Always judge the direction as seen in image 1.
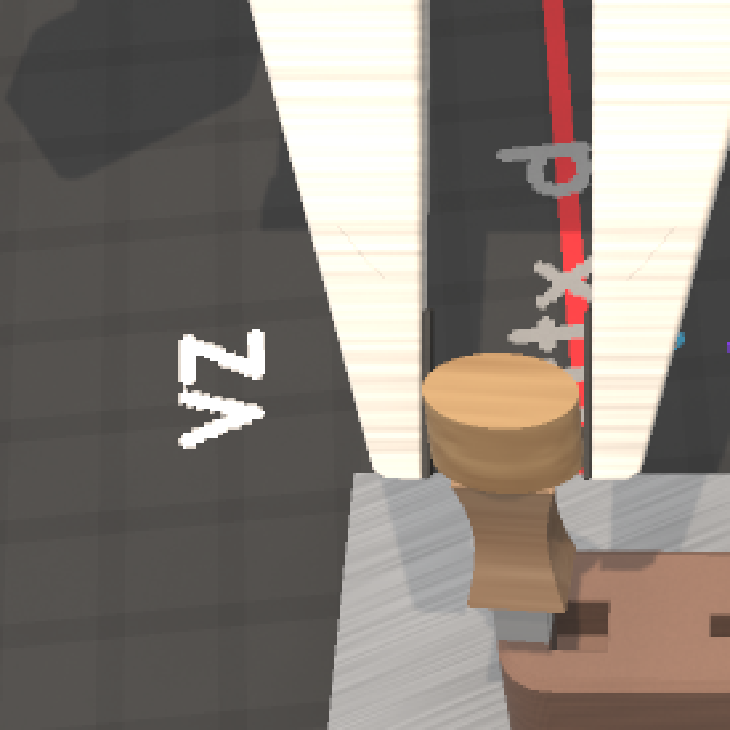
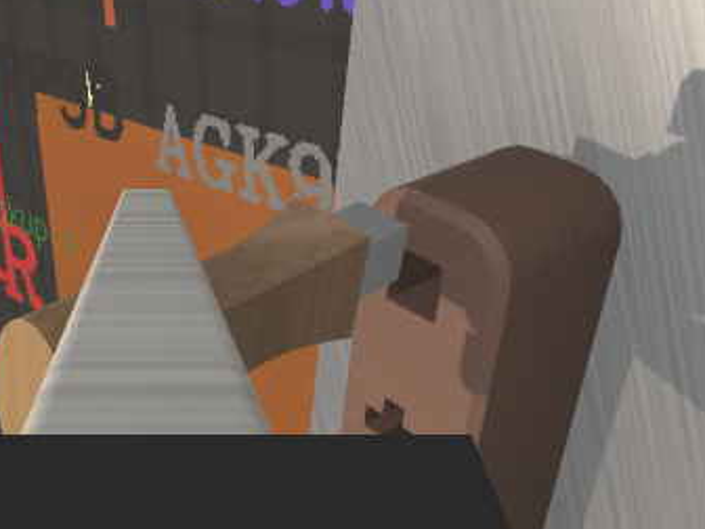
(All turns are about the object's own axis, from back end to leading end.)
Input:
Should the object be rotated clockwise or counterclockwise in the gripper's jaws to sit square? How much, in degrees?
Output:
Counterclockwise, 4.3°

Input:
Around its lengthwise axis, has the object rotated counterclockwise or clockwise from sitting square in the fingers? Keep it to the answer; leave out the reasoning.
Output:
Clockwise
